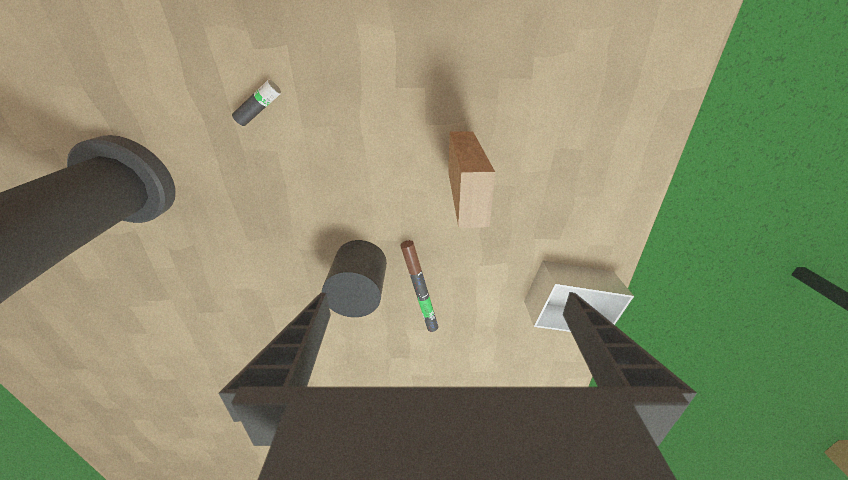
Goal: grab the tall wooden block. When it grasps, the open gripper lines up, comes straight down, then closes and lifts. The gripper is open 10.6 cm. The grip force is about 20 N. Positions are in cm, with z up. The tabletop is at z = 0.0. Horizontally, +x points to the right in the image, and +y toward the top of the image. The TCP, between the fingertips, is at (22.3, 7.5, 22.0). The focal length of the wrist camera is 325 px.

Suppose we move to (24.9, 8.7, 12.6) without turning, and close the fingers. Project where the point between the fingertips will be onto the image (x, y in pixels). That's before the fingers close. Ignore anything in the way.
(477, 194)

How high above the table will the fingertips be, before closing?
12.6 cm

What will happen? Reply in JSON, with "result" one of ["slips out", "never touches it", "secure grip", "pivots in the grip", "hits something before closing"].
{"result": "never touches it"}

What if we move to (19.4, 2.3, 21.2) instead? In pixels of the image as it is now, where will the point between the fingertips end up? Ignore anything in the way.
(389, 364)

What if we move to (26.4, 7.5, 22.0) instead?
(538, 303)

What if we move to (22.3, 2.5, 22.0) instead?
(443, 375)

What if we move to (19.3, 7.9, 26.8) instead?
(359, 396)

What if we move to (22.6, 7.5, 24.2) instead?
(457, 340)

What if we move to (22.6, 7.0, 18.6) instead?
(447, 267)

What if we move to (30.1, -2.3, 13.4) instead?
(530, 321)

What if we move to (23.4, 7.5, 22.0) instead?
(471, 303)
